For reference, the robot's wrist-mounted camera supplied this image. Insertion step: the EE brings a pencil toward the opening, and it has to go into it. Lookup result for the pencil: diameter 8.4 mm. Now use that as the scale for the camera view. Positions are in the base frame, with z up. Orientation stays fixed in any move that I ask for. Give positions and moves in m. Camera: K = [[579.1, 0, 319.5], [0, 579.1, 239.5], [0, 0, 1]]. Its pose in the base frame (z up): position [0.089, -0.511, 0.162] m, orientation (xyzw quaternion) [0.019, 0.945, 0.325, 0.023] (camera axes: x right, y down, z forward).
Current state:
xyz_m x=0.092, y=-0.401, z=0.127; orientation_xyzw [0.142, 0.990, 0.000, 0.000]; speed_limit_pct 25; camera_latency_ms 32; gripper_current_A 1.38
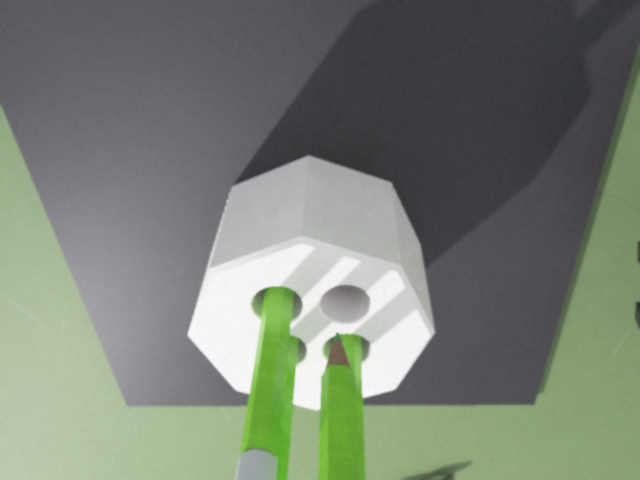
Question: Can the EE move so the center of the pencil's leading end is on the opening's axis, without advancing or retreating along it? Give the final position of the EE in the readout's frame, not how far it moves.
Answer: x=0.090, y=-0.400, z=0.127
